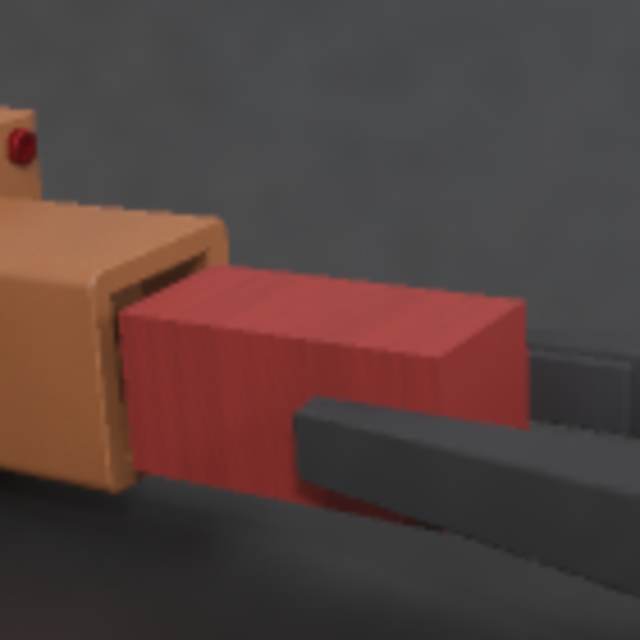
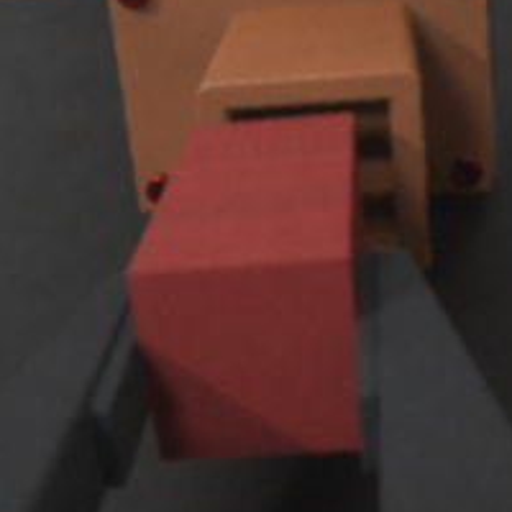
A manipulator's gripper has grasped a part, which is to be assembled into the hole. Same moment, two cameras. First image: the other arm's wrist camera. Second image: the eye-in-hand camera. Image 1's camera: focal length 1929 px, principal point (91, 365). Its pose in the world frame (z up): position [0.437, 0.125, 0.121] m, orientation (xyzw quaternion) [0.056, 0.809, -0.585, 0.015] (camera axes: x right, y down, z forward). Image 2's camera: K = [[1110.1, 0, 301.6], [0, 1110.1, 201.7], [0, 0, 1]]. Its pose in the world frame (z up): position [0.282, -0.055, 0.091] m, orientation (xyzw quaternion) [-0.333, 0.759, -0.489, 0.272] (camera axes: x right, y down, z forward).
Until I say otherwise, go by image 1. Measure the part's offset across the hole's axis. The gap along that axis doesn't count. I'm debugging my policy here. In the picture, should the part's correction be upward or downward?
Upward
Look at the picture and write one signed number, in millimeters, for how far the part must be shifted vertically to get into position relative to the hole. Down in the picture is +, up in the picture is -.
-1.7 mm
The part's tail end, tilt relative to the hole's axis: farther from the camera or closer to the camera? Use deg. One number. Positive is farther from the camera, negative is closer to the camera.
0
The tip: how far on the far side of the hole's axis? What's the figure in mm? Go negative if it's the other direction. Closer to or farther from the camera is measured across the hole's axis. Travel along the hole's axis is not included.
-4.9
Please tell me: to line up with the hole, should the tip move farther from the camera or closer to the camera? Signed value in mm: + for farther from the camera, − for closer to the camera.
4.9
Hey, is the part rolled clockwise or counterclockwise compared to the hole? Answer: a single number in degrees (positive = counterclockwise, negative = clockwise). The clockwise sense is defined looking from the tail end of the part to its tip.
1
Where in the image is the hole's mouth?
(170, 353)
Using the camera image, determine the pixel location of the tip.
(174, 365)
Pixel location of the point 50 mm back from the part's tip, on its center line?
(473, 412)
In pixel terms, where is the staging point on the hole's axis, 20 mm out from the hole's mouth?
(279, 370)
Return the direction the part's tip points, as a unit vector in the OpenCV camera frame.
[-0.78, -0.13, 0.61]
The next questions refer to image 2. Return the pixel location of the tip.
(281, 193)
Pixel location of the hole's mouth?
(315, 183)
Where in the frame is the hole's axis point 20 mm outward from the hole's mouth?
(310, 233)
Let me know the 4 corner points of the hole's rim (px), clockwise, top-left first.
(229, 113), (389, 102), (398, 249), (246, 258)
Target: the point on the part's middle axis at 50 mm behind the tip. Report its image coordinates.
(252, 355)
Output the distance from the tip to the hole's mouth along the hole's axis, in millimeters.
4.6 mm
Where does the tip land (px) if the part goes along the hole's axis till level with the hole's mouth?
(283, 183)
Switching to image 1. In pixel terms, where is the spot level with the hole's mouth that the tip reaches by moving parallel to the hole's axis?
(150, 361)
